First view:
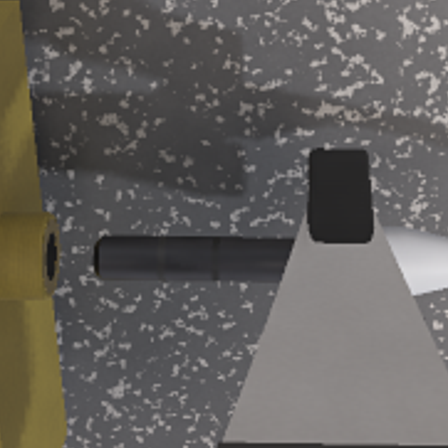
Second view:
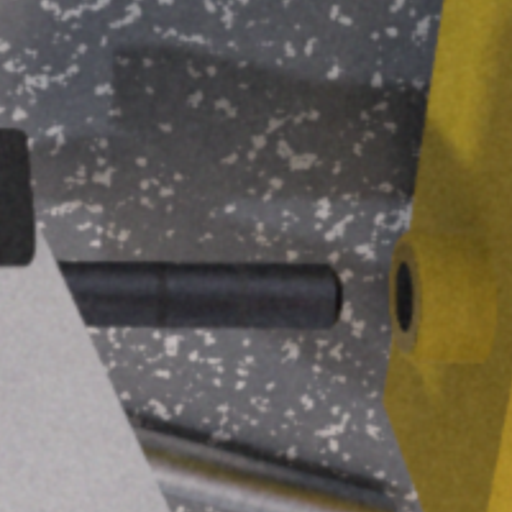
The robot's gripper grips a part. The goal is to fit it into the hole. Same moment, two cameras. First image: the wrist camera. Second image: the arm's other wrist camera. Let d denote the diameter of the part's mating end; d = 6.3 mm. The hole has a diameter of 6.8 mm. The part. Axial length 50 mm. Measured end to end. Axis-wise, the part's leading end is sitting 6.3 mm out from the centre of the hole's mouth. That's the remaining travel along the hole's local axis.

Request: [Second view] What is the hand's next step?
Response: It's lined up and straight, so push it straight in.
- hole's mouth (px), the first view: (51, 256)
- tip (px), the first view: (96, 257)
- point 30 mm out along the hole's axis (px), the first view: (264, 258)
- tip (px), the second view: (337, 297)
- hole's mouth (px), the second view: (404, 296)
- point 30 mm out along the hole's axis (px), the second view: (88, 293)
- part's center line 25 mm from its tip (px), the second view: (74, 293)
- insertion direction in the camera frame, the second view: [1.00, 0.01, -0.03]
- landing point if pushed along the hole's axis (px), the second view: (404, 297)
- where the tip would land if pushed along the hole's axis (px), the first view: (51, 256)
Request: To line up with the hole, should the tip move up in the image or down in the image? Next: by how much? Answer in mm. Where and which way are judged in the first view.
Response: 0 mm
